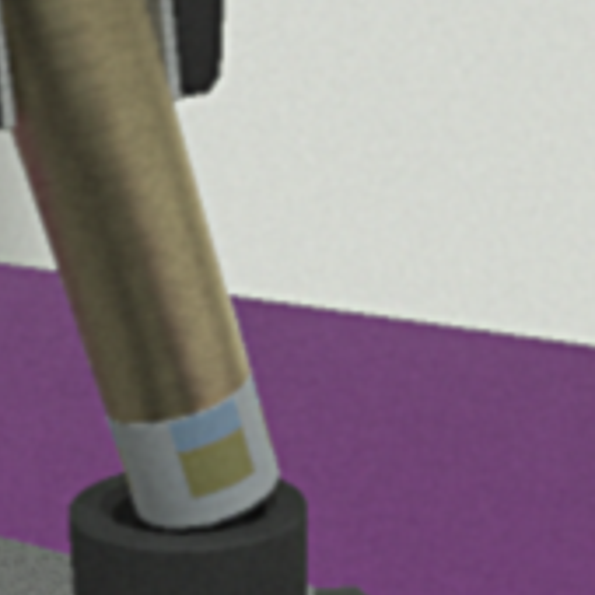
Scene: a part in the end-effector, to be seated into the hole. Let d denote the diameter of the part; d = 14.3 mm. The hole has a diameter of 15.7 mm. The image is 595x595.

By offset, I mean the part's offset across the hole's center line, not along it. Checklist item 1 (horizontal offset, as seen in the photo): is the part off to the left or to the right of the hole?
Right

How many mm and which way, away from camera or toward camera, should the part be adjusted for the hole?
2.2 mm away from the camera.

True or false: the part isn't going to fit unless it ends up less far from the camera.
False

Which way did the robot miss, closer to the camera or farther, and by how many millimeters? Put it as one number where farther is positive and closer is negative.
-2.2 mm

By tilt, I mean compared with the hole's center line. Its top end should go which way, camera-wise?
Away from the camera.

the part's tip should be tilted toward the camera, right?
yes

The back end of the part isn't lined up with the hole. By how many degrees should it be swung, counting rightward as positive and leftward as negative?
+14°
